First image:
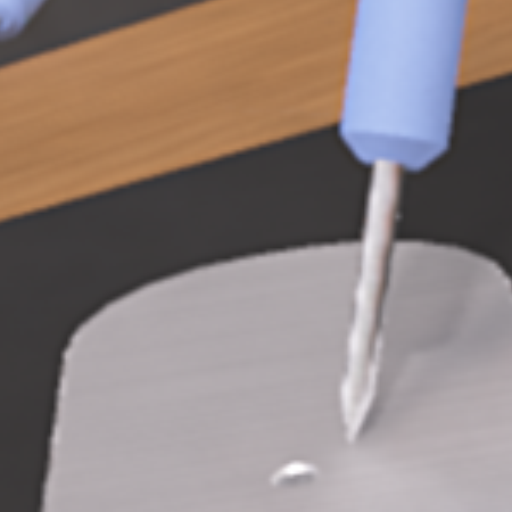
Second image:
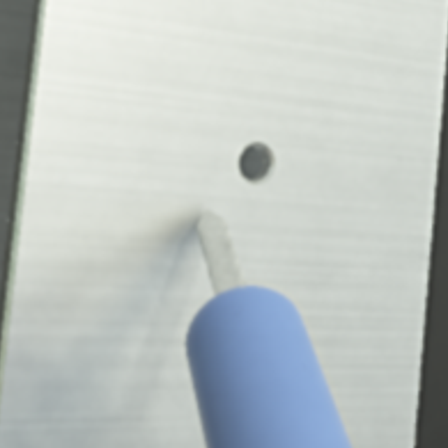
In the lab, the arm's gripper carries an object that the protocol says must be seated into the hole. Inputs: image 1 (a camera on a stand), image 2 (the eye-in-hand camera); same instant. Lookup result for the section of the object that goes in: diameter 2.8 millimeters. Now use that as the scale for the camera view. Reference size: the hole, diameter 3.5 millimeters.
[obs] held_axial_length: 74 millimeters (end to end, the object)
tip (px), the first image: (350, 441)
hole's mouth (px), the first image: (295, 476)
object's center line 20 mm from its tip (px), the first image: (382, 214)
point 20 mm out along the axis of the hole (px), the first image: (256, 257)
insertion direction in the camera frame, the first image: [0.14, 0.91, 0.40]
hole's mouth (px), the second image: (256, 163)
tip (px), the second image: (206, 211)
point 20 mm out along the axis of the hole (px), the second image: (372, 168)
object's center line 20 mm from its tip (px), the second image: (234, 303)
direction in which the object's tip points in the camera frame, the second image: [-0.28, -0.28, 0.92]
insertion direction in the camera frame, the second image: [-0.62, 0.05, 0.79]
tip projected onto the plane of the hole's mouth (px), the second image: (205, 211)
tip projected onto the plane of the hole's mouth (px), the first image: (350, 443)
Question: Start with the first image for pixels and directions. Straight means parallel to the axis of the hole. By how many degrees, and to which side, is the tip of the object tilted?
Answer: 18.1° to the left
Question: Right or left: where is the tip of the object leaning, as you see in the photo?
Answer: left
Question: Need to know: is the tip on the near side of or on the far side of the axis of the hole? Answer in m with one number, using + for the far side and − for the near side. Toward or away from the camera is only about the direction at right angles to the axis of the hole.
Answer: 0.0048
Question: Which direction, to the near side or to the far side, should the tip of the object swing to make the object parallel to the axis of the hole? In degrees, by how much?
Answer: 21.9 degrees to the far side
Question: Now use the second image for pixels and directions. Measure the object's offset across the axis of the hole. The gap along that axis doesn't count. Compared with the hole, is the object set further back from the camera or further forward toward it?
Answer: Further forward
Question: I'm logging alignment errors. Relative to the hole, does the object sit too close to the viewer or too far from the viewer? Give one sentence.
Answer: It sits too close to the viewer.
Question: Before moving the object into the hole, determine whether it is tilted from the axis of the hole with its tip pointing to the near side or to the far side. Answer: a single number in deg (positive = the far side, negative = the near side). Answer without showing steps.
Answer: 19.2
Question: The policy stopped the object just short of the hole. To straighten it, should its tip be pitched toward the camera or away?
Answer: Its tip should be pitched toward the camera.
